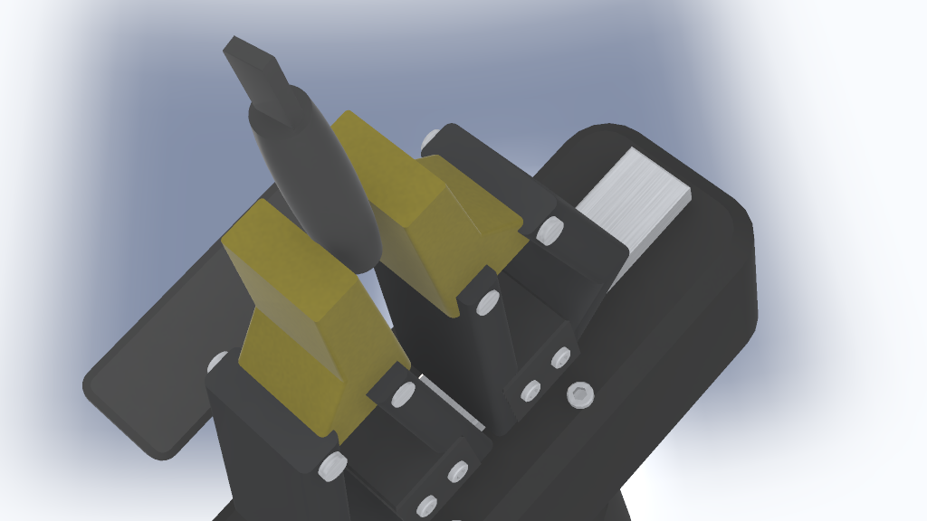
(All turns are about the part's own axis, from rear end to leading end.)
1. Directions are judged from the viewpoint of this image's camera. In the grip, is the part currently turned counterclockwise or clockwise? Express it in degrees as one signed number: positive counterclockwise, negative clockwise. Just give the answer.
9
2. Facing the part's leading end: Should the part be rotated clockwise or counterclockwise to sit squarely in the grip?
clockwise
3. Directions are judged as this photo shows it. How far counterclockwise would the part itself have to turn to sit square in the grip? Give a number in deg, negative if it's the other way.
-9
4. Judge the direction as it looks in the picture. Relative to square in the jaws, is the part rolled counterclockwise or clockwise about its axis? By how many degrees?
9° counterclockwise
